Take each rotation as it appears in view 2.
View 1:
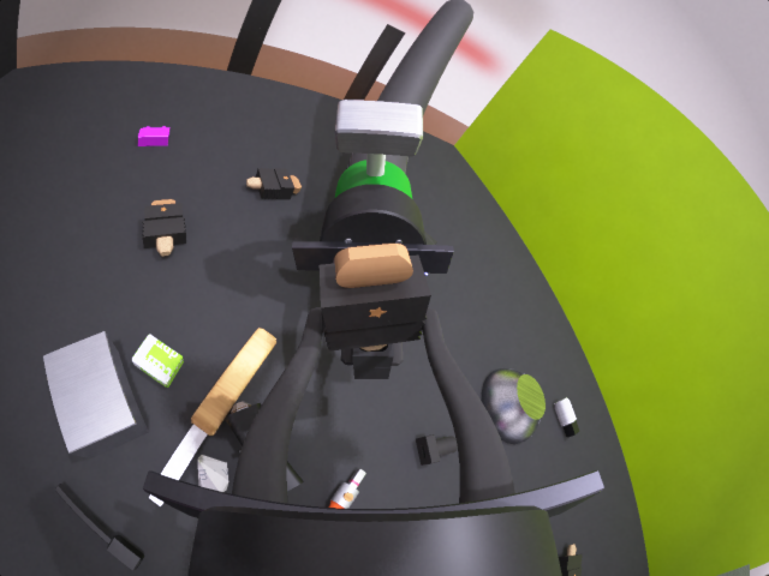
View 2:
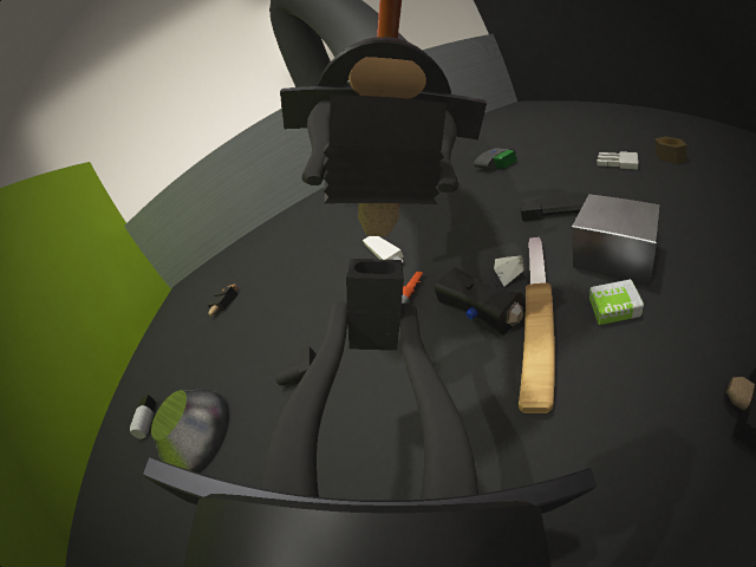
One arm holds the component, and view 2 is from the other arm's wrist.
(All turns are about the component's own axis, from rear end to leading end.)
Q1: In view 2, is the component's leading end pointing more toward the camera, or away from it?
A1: away
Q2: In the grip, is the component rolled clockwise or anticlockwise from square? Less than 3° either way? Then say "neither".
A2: anticlockwise
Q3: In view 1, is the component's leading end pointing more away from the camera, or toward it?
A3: away
